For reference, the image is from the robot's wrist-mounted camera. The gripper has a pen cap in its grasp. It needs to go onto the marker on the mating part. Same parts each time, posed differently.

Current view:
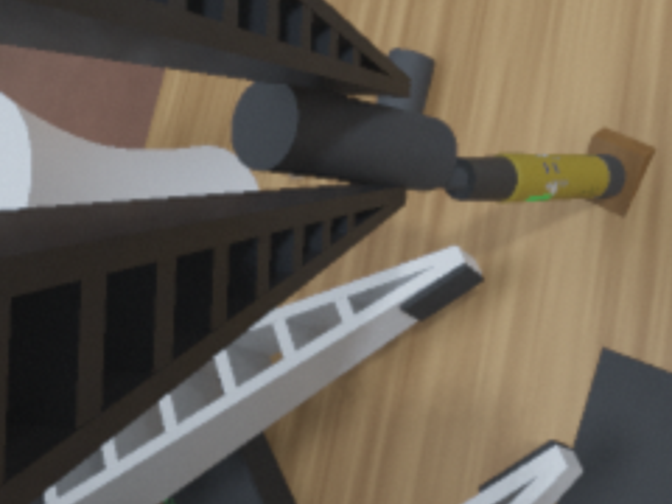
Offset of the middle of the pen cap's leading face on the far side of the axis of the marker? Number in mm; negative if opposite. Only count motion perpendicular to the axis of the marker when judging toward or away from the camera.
-0.9
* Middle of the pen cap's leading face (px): (428, 154)

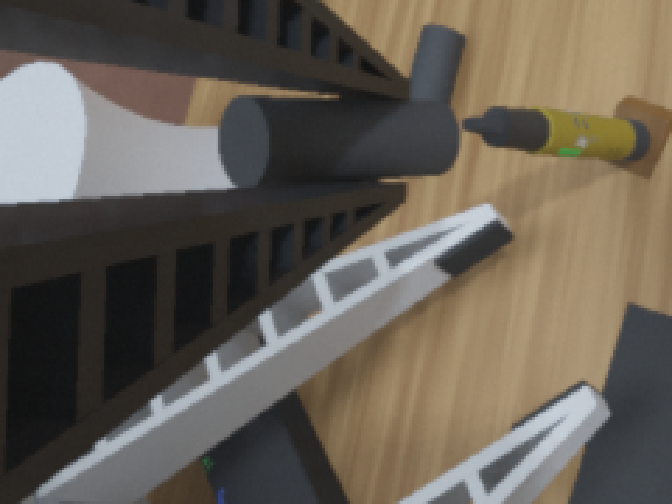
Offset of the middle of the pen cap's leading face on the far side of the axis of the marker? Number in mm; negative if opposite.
-2.9
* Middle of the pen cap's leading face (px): (435, 138)

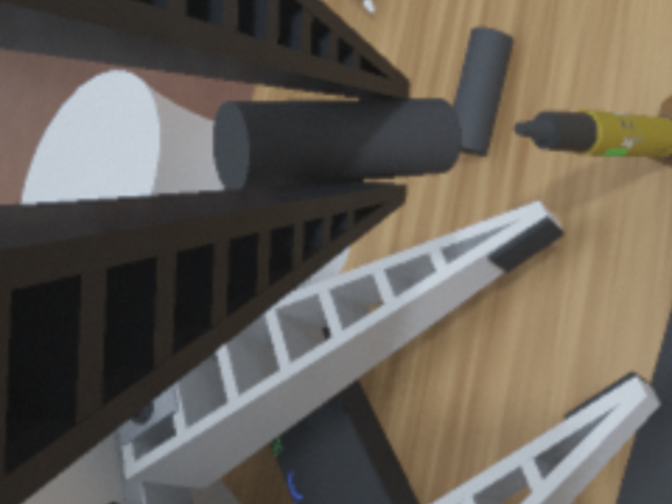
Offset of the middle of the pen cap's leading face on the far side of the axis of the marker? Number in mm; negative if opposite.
-2.0
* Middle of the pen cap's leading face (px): (440, 135)
